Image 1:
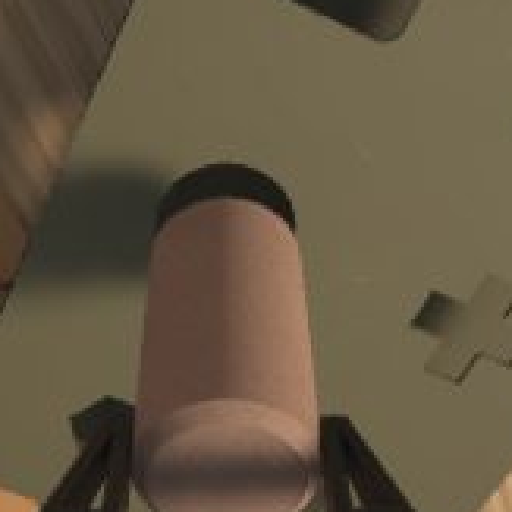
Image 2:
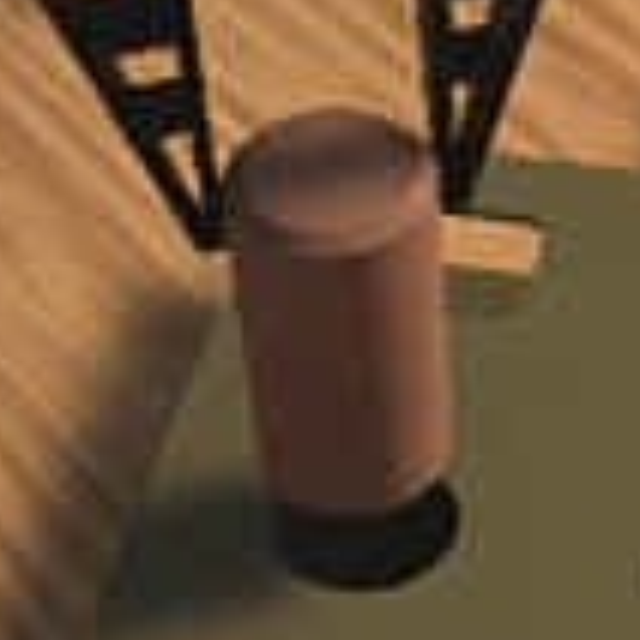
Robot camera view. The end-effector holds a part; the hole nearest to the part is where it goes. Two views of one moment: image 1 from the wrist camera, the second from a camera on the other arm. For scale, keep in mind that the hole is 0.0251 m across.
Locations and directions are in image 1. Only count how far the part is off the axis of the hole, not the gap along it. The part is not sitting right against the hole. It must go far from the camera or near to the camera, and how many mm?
Far from the camera, by 1.3 mm.

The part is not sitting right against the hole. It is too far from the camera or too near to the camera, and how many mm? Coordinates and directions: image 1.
Too near to the camera, by 1.3 mm.

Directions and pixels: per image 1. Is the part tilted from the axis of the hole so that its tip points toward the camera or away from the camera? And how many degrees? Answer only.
Toward, 4°

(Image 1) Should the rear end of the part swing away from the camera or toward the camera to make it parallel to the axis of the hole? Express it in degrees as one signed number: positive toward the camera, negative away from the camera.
4
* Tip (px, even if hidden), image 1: (225, 256)
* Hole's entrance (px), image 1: (225, 227)
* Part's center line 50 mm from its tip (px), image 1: (226, 478)
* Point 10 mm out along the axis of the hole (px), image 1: (225, 255)
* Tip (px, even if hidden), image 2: (355, 450)
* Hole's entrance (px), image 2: (365, 520)
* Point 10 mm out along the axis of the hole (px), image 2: (359, 469)
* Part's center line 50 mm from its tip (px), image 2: (327, 172)
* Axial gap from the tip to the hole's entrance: 12.2 mm
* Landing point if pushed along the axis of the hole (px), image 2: (362, 514)
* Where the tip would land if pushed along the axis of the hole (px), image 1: (225, 221)
